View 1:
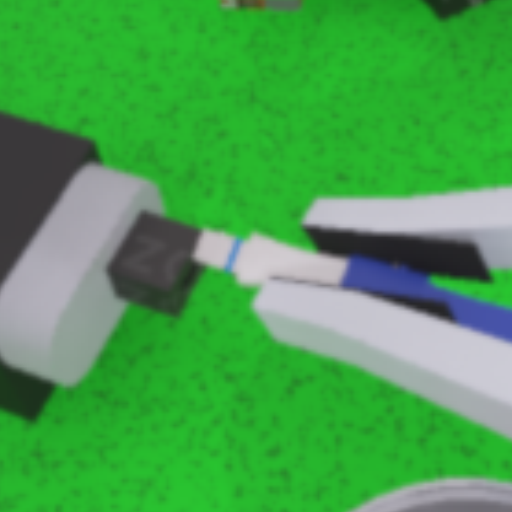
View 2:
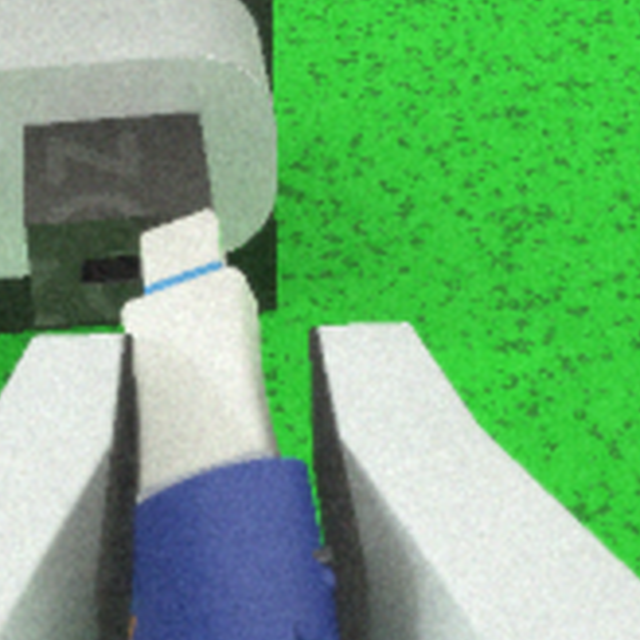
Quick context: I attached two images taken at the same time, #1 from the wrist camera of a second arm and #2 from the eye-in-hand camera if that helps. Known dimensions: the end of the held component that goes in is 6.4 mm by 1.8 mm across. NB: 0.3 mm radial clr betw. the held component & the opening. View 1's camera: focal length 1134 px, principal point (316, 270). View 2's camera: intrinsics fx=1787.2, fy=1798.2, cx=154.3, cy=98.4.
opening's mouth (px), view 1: (190, 274)
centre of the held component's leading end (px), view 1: (199, 245)
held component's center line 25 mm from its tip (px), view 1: (318, 279)
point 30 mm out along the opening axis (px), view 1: (333, 322)
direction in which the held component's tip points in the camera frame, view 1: [-0.92, -0.27, 0.29]
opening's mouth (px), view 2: (123, 269)
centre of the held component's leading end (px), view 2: (179, 229)
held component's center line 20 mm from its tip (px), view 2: (201, 396)
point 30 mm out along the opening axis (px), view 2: (145, 558)
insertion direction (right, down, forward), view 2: [-0.06, -0.56, 0.82]
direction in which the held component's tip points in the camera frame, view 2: [-0.07, -0.52, 0.85]
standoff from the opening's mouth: 0 mm
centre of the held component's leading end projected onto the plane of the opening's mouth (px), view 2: (178, 227)
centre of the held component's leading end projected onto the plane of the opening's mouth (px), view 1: (198, 244)

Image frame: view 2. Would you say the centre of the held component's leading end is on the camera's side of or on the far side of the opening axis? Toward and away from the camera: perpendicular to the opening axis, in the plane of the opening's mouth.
camera's side

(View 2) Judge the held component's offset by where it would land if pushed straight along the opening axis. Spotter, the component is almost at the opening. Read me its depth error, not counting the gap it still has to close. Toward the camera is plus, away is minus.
+4 mm

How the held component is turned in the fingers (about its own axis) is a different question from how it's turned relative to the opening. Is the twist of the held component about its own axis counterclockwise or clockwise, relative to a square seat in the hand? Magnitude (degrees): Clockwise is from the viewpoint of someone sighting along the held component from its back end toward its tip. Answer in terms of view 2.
19° counterclockwise

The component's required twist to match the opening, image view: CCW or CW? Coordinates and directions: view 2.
CW

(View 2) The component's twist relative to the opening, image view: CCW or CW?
CCW

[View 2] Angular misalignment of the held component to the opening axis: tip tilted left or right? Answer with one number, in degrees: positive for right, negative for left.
0

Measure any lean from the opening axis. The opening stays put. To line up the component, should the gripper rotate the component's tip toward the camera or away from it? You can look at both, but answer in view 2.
Rotate the tip 3° toward the camera.

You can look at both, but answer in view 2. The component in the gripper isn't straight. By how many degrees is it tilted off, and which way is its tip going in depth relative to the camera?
3°, tip away from the camera

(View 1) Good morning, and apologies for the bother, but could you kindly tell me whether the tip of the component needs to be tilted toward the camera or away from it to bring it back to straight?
Toward

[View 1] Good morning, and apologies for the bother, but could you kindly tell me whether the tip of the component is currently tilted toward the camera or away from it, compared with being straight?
Away
